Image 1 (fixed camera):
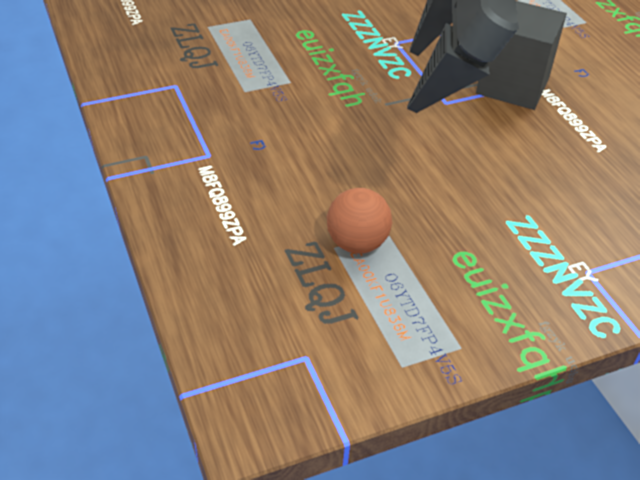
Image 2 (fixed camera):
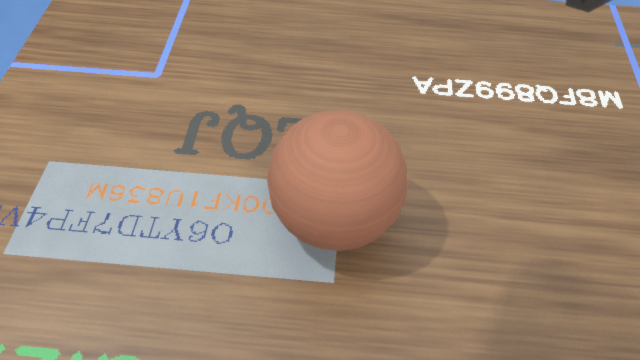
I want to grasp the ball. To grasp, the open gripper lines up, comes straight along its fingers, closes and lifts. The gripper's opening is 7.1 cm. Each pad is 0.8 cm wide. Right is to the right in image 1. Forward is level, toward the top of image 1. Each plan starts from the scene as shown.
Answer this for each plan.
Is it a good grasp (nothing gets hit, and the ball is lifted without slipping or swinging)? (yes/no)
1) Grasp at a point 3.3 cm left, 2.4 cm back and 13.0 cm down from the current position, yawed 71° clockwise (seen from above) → yes
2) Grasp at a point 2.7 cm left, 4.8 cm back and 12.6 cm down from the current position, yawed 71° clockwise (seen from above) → no
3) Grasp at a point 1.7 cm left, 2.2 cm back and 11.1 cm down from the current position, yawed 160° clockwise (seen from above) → no
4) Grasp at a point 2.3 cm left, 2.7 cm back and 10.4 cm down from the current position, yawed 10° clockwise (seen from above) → no
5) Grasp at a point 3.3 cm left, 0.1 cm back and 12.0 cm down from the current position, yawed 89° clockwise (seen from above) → no
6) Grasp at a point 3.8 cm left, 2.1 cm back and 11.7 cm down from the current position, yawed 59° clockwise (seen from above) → yes
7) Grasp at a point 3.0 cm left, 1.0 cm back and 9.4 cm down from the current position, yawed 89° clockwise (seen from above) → no
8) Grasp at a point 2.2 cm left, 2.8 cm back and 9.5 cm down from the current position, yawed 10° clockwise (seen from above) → no
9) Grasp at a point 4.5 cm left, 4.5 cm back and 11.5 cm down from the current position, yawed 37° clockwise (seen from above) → no
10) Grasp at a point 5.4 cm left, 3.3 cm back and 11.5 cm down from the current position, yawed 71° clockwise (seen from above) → no
